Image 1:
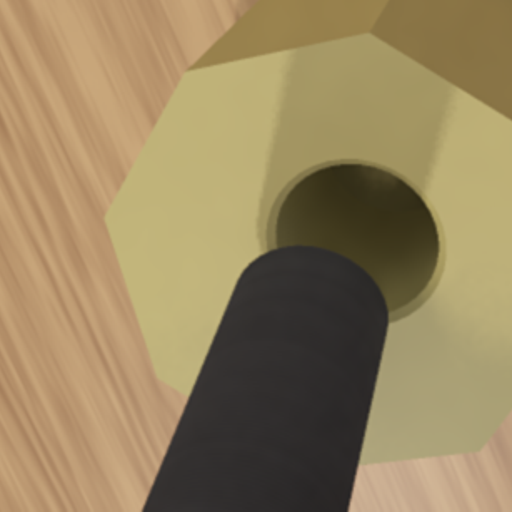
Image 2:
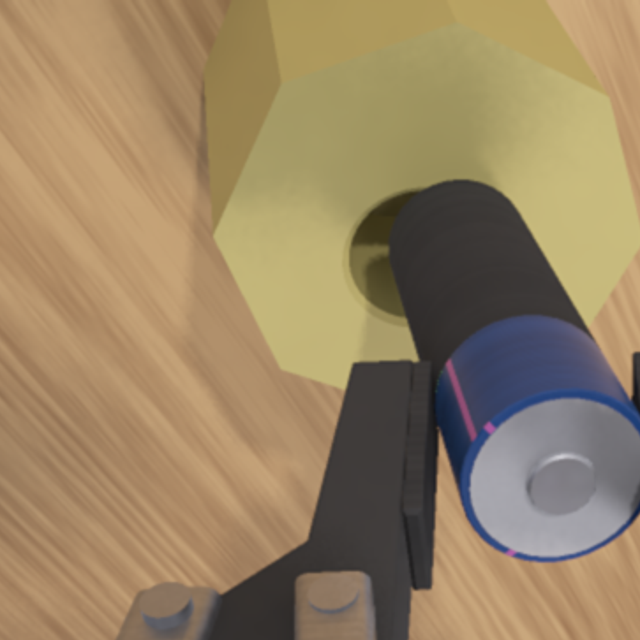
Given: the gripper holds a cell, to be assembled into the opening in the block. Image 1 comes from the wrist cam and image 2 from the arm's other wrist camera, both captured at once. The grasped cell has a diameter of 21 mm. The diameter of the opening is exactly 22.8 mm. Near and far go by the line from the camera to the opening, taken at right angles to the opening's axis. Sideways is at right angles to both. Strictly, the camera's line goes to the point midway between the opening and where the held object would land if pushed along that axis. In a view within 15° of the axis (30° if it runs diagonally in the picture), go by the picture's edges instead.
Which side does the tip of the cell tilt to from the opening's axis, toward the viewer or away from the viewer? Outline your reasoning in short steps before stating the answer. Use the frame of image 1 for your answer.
If it were straight, the cell would be seen about 31° from end-on
It's seen about 39° from end-on
Its rear end leans 39 - 31 = 8° away from the viewer, so its tip points toward the viewer
So: toward
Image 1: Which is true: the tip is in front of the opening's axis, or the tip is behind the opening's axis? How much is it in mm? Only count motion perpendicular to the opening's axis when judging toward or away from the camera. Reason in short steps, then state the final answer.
Image 1: tip at [310, 310], opening at [355, 244]
Image 2: tip at [458, 246], opening at [422, 260]
Let g be the gap along the axis, d the offset away from image 1's camera, and s the offset to the right in image 1
s ≈ -2.1 mm
In image 1 it looks 10.1 mm out along the axis: 0.46 g + 0.89 d + 0.01 s = 10.1
In image 2 it looks -0.4 mm out along the axis: 0.51 g - 0.73 d - 0.46 s = -0.4
Solving: g = 7.8 mm, d = 7.3 mm
So: behind, 7.3 mm
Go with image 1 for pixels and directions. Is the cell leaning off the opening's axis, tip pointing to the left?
yes
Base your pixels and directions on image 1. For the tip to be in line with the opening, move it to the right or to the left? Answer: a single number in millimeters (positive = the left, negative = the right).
-2.1
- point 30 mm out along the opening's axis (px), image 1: [308, 359]
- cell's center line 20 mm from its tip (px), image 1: [277, 414]
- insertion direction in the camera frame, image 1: [0.20, -0.29, 0.94]
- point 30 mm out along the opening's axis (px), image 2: [455, 366]
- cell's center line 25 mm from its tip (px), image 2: [486, 311]
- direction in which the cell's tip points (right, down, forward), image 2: [-0.22, -0.50, 0.84]
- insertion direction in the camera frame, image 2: [-0.23, -0.62, 0.75]
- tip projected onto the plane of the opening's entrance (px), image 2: [449, 222]
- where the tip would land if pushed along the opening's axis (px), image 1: [322, 282]
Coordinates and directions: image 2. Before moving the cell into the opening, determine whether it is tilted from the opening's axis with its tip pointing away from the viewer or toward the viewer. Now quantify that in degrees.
away, 9 degrees
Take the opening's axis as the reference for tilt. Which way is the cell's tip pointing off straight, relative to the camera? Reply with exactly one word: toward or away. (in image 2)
away
